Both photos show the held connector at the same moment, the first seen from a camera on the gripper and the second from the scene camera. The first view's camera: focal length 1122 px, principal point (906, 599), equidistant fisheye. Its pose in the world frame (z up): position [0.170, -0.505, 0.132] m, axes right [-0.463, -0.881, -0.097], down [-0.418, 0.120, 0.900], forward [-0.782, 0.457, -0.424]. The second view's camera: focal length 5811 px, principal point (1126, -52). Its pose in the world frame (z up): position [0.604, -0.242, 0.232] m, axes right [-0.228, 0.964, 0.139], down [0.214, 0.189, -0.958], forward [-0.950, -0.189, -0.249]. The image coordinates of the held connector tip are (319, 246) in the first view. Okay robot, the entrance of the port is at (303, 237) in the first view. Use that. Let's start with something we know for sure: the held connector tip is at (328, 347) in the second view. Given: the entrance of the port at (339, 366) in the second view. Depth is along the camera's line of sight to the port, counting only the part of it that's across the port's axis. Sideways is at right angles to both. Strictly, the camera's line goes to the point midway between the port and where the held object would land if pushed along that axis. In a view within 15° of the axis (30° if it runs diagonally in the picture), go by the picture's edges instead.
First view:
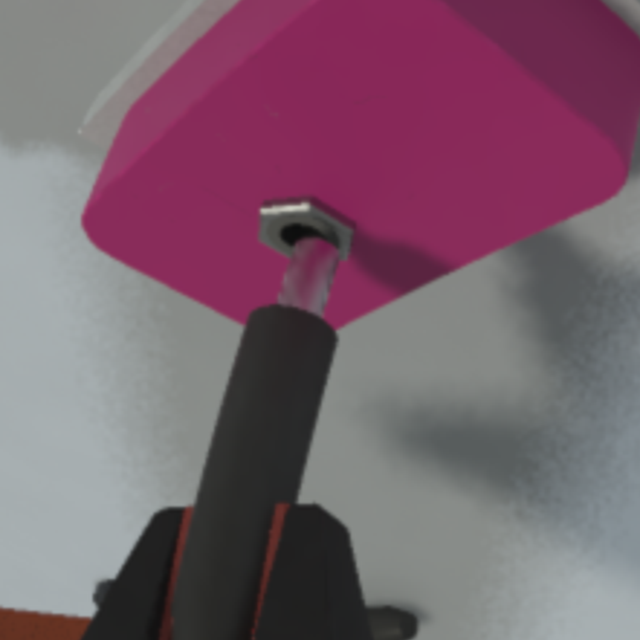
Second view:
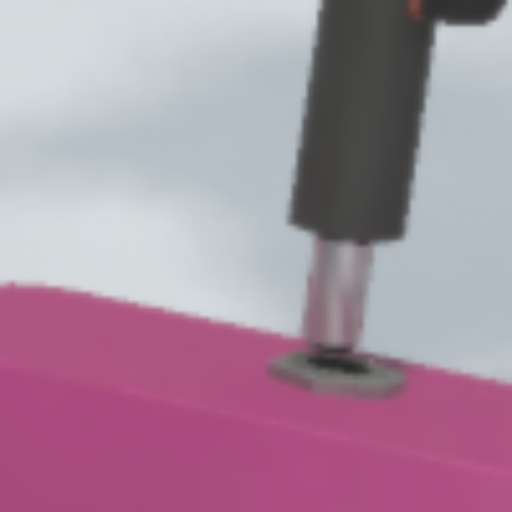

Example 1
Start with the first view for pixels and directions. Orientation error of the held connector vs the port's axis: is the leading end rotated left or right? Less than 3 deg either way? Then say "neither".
neither
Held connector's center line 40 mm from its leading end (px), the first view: (226, 589)
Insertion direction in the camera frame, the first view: [0.02, -0.95, 0.30]
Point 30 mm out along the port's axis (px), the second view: (393, 38)
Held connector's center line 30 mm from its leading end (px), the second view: (377, 21)
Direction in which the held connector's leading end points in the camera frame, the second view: [-0.16, 0.98, 0.12]
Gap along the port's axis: 1.1 mm
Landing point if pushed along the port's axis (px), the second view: (326, 360)
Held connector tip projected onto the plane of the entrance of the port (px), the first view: (321, 238)
